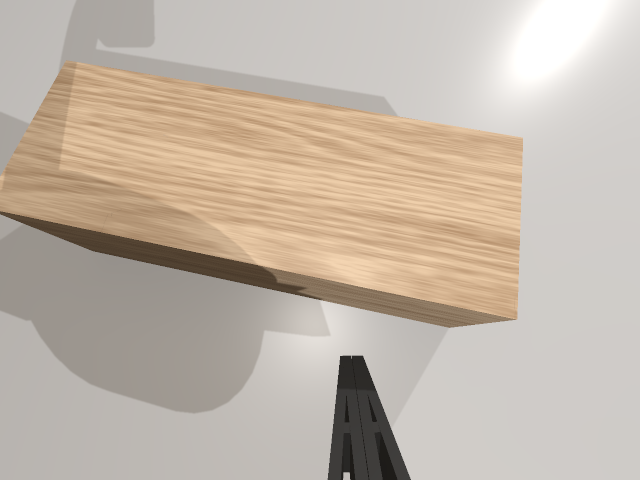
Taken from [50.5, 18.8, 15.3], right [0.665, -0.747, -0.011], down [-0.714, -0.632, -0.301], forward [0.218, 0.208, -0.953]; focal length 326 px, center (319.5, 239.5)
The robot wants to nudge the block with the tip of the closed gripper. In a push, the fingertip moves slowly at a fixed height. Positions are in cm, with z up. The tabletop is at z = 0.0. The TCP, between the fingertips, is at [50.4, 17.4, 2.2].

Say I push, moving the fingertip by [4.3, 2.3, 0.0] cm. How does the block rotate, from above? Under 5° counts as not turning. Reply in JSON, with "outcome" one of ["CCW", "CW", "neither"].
{"outcome": "CCW"}
